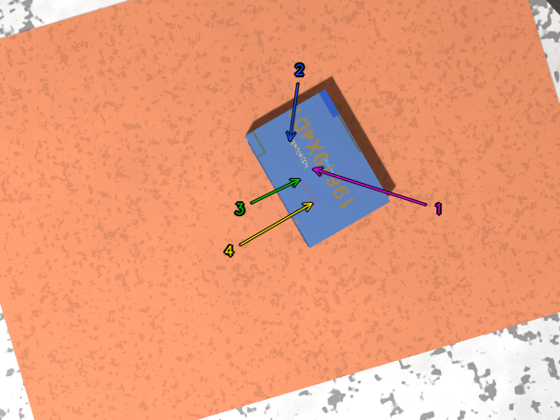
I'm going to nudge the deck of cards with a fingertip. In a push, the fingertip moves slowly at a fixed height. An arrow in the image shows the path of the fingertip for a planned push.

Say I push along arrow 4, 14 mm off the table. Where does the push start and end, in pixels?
From (240, 244) to (311, 203)

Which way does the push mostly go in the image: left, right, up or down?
right

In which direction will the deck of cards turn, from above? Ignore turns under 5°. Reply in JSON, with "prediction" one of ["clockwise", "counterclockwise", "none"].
{"prediction": "counterclockwise"}
